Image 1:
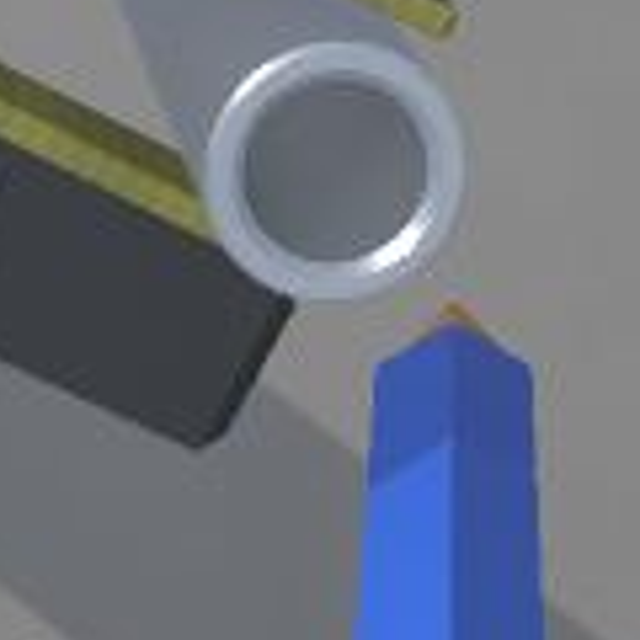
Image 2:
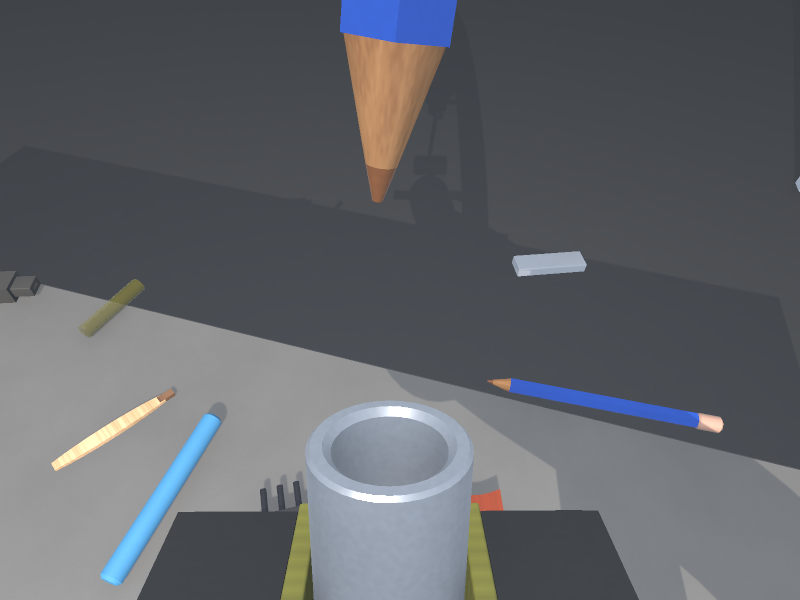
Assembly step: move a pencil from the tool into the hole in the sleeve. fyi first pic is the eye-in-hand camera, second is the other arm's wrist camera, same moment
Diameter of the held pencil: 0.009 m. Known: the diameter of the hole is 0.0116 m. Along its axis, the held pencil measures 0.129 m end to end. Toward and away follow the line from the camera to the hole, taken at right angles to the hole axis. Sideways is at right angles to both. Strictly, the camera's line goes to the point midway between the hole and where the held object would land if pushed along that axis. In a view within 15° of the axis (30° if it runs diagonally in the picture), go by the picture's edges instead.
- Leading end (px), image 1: (454,311)
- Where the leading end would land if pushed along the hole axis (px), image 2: (378,430)
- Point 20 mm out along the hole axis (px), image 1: (404,295)
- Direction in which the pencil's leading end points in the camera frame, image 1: [0.00, -0.54, 0.84]
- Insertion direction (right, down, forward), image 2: [-0.01, 0.94, 0.34]
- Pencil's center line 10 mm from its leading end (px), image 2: (390,77)
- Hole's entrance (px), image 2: (389,441)
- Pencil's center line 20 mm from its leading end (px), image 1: (452,467)
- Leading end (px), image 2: (377,200)
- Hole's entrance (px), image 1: (338,177)
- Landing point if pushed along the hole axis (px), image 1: (372,173)
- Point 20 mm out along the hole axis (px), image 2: (390,241)

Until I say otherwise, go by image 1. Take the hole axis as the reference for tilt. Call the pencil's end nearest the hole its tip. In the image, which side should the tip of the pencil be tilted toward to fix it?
Left

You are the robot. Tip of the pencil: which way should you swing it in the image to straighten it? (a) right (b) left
b

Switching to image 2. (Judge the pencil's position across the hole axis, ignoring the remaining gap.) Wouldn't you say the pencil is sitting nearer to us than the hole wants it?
No

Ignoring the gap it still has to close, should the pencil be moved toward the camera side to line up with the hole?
Yes

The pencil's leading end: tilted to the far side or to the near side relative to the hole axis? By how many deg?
11.0 degrees to the far side
